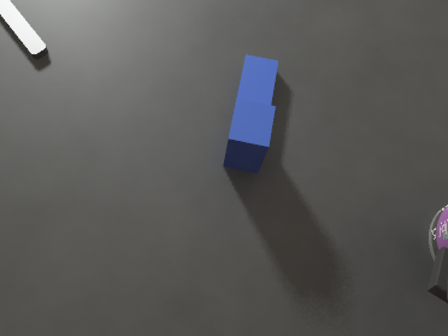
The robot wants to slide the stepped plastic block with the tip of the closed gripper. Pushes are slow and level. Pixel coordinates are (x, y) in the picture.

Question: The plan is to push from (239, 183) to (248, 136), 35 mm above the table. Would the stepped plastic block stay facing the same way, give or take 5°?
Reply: Yes.
